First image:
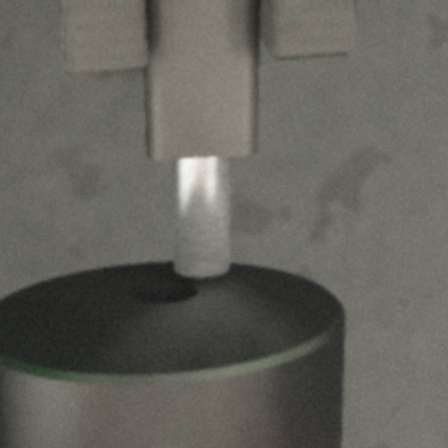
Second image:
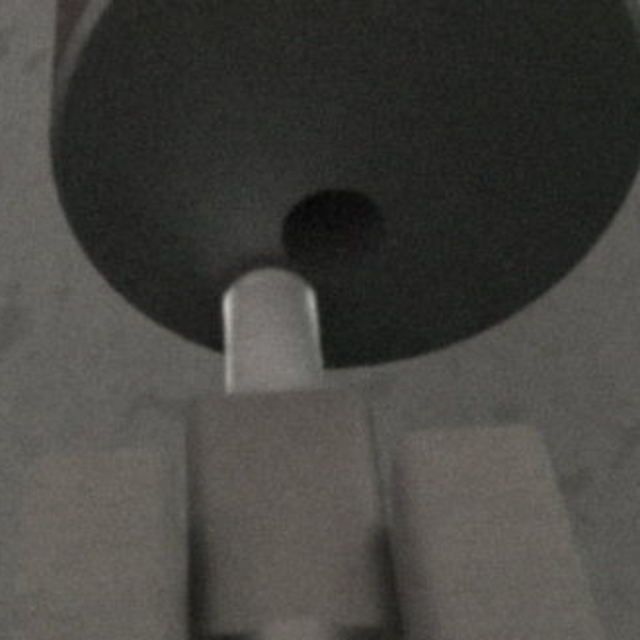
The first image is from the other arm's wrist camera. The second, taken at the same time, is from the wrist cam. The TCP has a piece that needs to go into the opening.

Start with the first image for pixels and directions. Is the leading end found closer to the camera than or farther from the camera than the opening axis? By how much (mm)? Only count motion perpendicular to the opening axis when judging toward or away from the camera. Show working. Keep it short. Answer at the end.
The first image: leading end at (201,268), opening at (164,293)
The second image: leading end at (269,302), opening at (333,231)
Let g be the gap along the axis, d the offset away from the first image's camera, and s the offset to the right in the first image
s ≈ 4.4 mm
In the first image it looks 2.6 mm out along the axis: 0.96 g + 0.29 d - 0.01 s = 2.6
In the second image it looks 4.2 mm out along the axis: 0.63 g + 0.76 d - 0.15 s = 4.2
Solving: g = 1.1 mm, d = 5.5 mm
Final answer: 5.5 mm farther
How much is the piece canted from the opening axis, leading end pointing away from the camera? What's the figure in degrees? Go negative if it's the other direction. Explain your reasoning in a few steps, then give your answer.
If it were straight, the piece would be seen about 74° from end-on
It's seen about 72° from end-on
Its back end leans 74 - 72 = 2° closer to the camera, so its leading end points farther from the camera
Final answer: 2
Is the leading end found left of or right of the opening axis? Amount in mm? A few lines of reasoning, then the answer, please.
Leading end at (201,268), opening at (164,293)
Gap along the axis ≈ 1.1 mm
Pushed straight in, it lands at (202,277)
Its miss has a component of 38.0 px right
Scale that way ≈ 8.7 px/mm
Offset = 38.0 / 8.7 = 4.4 mm
Final answer: 4.4 mm right
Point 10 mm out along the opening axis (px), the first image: (160,205)
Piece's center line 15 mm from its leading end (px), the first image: (200,138)
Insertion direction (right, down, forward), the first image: [0.07, 0.90, 0.44]
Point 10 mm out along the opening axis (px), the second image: (347,328)
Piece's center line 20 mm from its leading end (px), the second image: (284,506)
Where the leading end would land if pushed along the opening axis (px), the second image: (268,293)
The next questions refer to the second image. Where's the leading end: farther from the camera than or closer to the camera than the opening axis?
Farther
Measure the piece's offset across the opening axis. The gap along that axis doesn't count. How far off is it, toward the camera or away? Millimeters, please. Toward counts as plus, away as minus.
-4.8 mm
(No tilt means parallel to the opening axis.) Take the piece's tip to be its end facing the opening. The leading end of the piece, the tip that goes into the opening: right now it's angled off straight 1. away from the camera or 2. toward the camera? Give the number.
1
